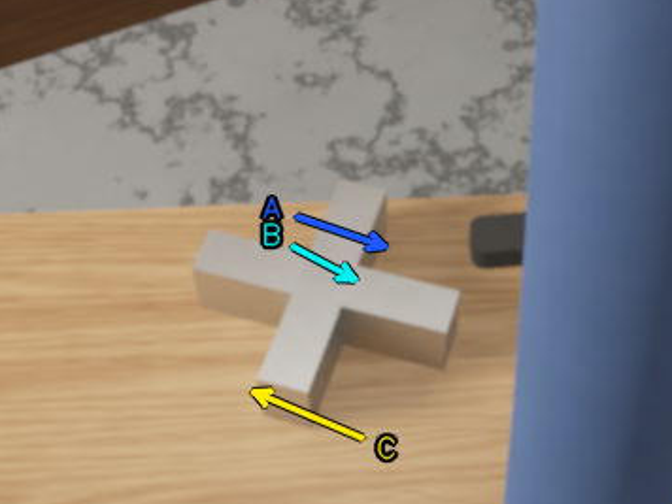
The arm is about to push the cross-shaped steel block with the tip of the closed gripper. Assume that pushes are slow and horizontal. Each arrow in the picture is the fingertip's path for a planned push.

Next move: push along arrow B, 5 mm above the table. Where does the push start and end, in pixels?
From [293, 246] to [354, 279]

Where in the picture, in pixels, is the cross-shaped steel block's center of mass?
[326, 299]

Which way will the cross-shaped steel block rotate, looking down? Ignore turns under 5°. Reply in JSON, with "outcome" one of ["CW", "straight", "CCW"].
{"outcome": "CW"}
